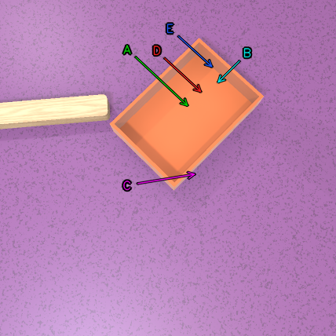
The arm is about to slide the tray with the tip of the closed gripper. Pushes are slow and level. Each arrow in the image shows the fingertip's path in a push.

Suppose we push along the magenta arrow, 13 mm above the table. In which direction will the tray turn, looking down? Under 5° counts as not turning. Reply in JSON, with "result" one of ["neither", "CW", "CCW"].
{"result": "CCW"}
